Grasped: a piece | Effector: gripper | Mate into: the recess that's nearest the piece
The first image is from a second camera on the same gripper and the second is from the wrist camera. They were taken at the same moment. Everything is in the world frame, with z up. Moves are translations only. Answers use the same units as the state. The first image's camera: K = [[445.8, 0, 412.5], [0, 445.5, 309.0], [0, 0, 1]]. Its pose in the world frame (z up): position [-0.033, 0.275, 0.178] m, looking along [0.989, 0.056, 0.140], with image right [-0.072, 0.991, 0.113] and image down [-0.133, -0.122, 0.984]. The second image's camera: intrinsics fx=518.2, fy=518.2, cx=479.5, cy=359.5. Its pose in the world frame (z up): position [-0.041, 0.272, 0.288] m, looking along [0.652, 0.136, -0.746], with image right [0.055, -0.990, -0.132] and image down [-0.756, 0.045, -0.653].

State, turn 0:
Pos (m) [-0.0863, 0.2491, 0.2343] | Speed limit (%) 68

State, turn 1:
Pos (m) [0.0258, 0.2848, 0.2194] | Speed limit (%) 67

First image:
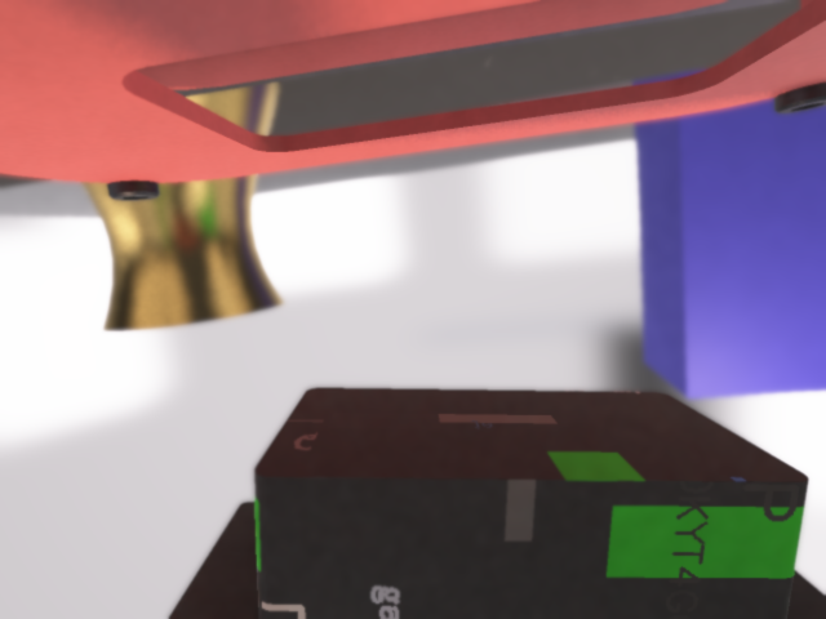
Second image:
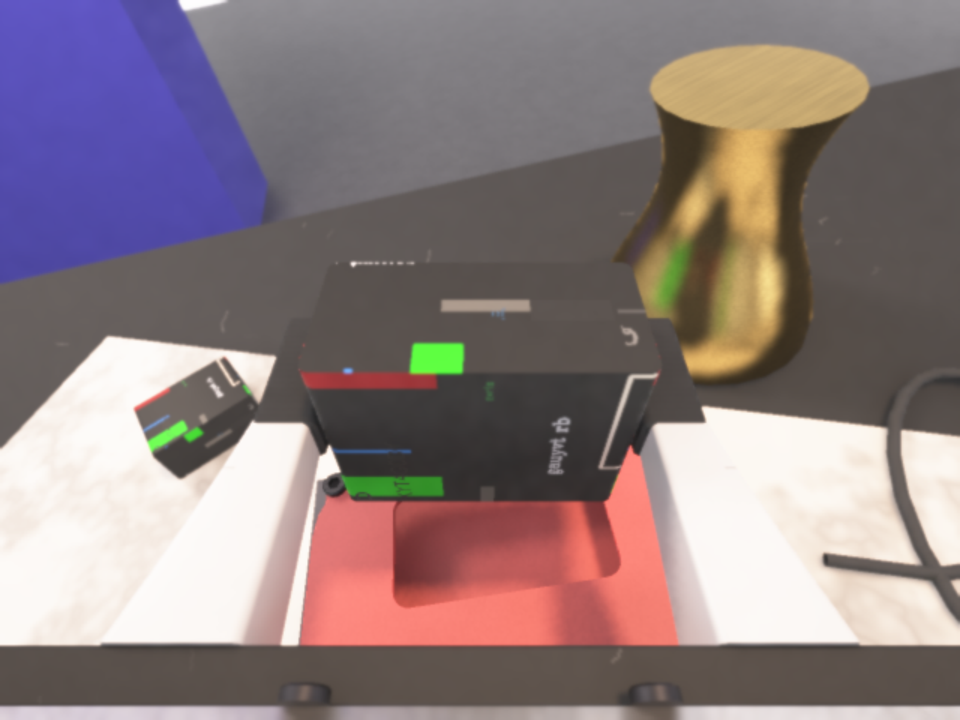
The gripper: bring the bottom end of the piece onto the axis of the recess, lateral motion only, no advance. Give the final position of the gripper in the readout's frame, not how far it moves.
[0.0225, 0.2842, 0.2194]

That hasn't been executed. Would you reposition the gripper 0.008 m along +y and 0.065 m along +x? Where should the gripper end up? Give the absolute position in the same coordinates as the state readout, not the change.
[0.0908, 0.2928, 0.2194]
